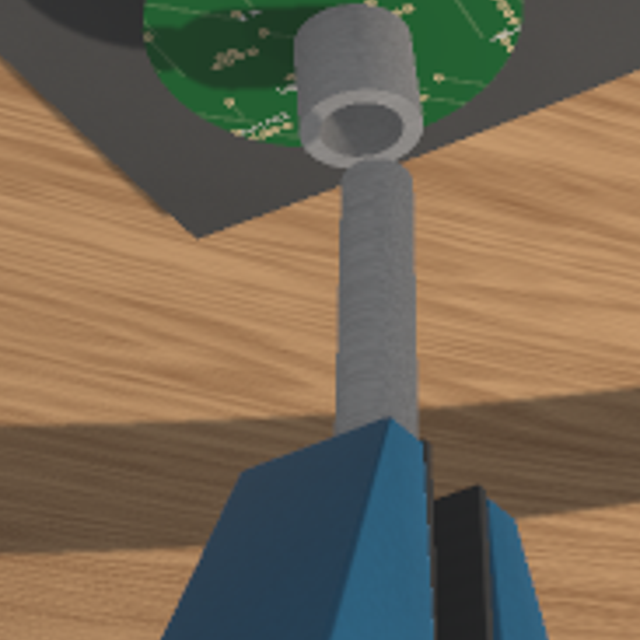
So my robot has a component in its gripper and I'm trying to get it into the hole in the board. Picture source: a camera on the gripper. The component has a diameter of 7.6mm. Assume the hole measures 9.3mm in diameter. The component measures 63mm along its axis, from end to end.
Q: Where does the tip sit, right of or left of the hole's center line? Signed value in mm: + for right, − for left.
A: +1.0
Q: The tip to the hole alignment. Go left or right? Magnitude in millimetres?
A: 1.0 mm left
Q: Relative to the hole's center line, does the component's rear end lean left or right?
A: Left
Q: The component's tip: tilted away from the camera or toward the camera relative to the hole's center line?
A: Away
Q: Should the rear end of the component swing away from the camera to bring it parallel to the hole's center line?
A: Yes
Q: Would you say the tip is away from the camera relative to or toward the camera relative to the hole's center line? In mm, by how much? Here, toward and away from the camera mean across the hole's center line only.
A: 0.6 mm toward
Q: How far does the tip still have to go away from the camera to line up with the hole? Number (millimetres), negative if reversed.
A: +0.6
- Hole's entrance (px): [361, 130]
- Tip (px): [377, 183]
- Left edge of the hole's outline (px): [319, 134]
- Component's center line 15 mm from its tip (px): [376, 292]
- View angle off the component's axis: 46°
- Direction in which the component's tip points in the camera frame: [0.00, -0.60, 0.80]
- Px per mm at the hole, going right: 9.2
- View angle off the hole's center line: 51°
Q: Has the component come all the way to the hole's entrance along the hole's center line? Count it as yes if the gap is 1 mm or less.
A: No
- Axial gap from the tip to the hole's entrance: 8.0 mm
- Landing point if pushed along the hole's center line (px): [370, 126]
